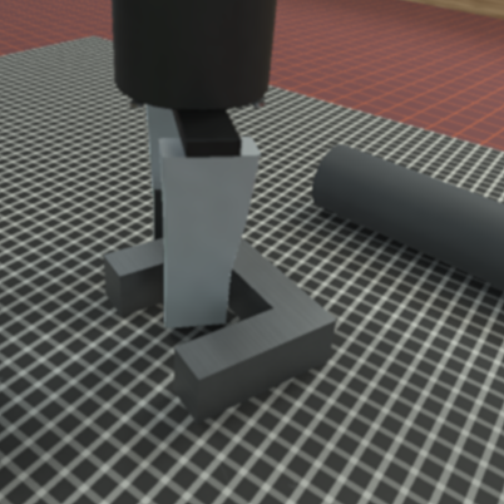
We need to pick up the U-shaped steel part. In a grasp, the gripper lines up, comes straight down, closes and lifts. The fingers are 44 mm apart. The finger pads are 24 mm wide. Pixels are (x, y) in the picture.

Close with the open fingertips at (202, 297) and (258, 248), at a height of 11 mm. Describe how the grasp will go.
It's held firmly, and lifts cleanly.
